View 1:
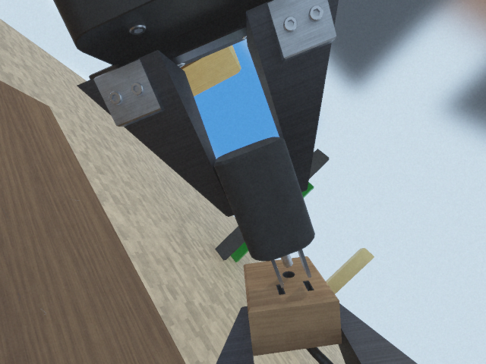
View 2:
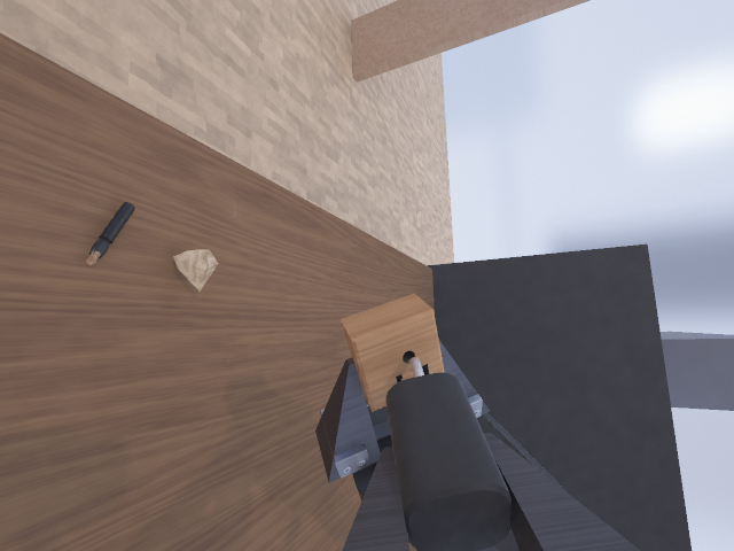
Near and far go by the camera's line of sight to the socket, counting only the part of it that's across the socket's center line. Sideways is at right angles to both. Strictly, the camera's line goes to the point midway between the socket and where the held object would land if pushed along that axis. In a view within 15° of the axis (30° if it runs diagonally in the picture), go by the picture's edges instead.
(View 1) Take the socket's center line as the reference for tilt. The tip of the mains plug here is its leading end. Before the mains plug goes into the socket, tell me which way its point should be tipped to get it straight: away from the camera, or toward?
Toward
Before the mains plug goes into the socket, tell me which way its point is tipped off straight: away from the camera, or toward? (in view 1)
Away
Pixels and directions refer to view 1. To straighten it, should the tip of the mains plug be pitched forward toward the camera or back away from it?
The tip should be pitched forward toward the camera.
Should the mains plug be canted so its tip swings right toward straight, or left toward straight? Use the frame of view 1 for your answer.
Left
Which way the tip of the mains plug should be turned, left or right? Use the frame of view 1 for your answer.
It should be turned to the left.
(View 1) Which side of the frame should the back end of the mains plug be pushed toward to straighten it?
Right
